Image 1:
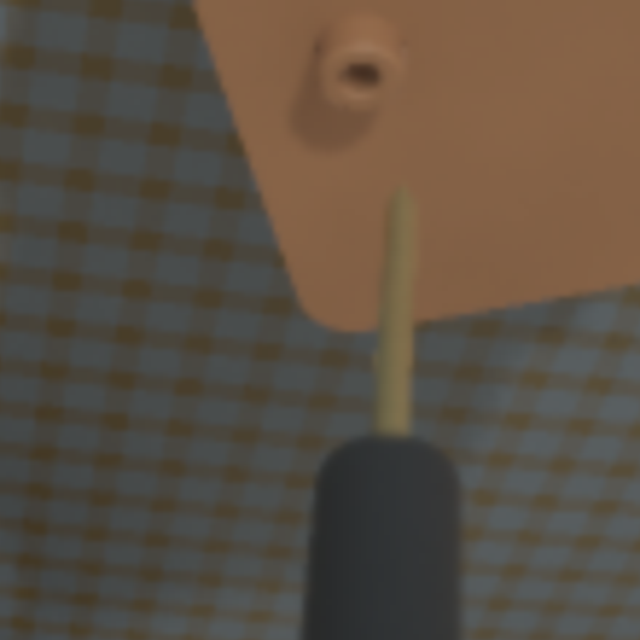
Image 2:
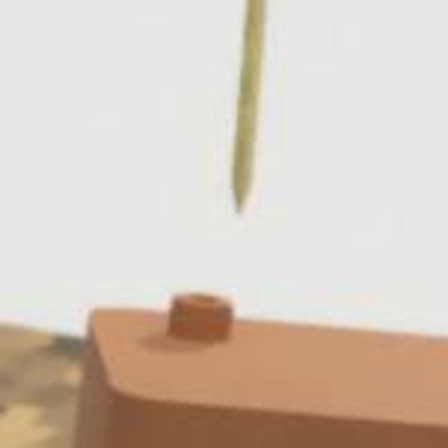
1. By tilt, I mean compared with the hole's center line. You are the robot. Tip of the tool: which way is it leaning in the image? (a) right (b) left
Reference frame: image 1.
a
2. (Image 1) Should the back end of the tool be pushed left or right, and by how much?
Right, 3.3°
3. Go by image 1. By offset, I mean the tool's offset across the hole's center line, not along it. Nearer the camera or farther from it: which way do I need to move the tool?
Nearer the camera.
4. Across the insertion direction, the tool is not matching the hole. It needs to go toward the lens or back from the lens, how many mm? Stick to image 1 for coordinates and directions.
Toward the lens, 2 mm.
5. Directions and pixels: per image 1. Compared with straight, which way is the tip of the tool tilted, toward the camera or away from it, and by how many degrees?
Away from the camera, 16.2°
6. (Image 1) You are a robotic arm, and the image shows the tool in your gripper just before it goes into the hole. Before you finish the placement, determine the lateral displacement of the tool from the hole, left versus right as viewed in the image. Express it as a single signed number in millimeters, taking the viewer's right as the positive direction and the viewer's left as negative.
+3 mm
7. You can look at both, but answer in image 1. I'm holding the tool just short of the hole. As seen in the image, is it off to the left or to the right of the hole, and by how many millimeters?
To the right, 3 mm
